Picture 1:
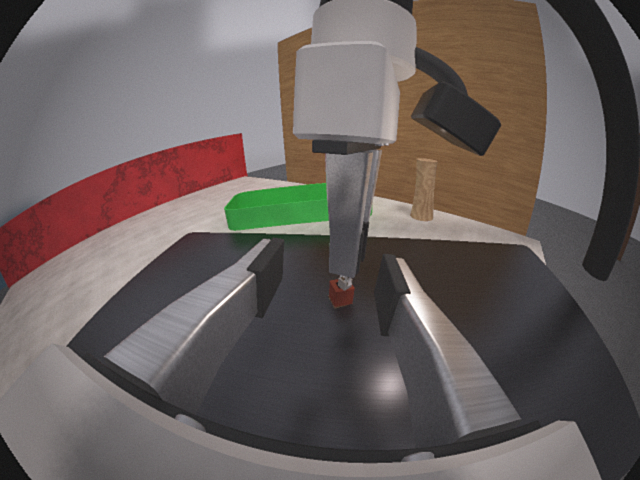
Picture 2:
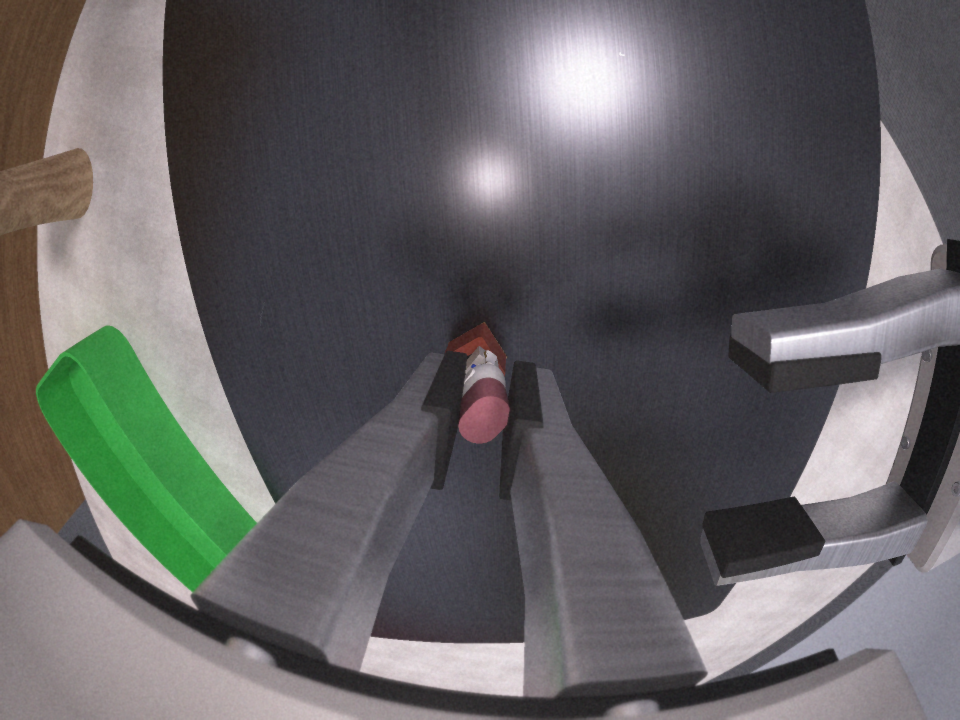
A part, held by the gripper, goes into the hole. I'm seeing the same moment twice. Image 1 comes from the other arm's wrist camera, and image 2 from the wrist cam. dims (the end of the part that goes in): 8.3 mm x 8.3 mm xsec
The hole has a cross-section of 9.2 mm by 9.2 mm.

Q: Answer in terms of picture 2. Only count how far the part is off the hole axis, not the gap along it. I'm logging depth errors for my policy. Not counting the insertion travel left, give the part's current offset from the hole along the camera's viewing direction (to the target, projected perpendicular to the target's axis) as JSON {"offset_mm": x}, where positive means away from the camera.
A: {"offset_mm": -3.3}
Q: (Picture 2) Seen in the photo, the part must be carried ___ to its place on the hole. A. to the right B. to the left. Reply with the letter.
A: B
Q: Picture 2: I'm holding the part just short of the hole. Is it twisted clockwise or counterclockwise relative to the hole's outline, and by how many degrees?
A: Counterclockwise, 19.9 degrees.
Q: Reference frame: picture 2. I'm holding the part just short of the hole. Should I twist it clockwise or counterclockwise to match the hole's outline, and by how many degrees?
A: Clockwise, 19.9 degrees.
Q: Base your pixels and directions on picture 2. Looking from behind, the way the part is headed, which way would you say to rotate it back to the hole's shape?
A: Clockwise.
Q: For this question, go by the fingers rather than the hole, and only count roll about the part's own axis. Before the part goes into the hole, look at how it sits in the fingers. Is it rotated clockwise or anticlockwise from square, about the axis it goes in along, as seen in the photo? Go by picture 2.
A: It's rotated clockwise from square.
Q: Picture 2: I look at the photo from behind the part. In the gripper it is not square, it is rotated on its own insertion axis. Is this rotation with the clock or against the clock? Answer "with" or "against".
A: with
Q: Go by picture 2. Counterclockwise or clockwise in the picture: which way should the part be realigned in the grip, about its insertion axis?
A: counterclockwise
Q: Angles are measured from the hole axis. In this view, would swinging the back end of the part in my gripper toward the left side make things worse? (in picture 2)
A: No
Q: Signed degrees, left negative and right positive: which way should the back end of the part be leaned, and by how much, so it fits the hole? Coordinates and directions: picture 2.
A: -5.6°
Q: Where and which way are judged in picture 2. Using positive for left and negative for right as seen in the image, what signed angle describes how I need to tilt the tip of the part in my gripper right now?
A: -5.6°
